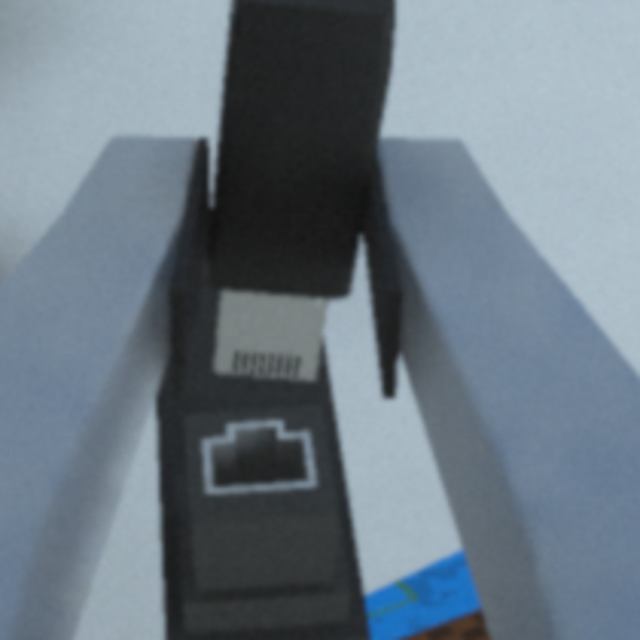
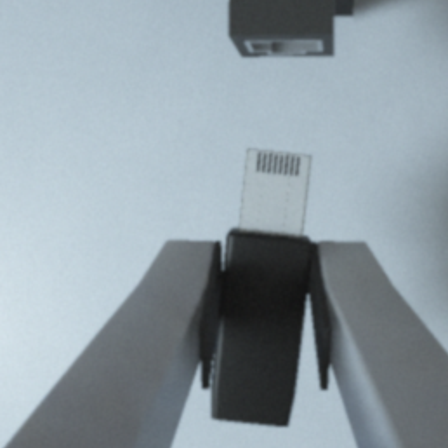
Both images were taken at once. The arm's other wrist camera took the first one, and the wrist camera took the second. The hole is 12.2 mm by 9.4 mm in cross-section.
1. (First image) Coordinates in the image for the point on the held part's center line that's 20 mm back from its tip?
(283, 225)
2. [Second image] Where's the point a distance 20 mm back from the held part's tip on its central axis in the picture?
(267, 260)
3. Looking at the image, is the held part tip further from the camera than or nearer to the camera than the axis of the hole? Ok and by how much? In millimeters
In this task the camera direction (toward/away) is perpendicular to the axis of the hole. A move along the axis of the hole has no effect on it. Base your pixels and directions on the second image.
0 mm
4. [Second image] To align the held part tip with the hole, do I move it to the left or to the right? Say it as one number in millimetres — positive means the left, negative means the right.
-1
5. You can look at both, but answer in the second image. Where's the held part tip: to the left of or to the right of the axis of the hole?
Left
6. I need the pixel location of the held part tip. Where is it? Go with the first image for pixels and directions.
(264, 358)
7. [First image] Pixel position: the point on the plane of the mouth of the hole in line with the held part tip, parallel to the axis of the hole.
(265, 460)
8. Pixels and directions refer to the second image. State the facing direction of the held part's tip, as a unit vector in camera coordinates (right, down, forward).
[0.11, -0.99, -0.13]
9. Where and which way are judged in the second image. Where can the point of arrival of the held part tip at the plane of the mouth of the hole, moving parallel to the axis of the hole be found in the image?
(279, 46)
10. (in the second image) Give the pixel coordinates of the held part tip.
(279, 152)
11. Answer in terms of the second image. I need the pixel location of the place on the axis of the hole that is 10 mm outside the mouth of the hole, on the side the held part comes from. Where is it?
(284, 99)
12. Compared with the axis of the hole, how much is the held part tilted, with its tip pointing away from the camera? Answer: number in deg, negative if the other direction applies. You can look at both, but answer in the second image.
-3
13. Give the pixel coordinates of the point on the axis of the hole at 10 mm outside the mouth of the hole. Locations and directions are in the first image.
(257, 413)
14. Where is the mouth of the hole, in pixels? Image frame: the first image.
(258, 462)
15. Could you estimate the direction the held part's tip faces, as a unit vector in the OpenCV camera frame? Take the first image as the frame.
[-0.10, 0.80, 0.59]
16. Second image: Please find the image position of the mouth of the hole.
(284, 46)
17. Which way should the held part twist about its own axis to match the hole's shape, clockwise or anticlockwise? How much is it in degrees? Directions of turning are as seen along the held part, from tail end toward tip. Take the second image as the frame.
6° anticlockwise
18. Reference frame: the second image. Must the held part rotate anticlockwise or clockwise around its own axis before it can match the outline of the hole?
Anticlockwise
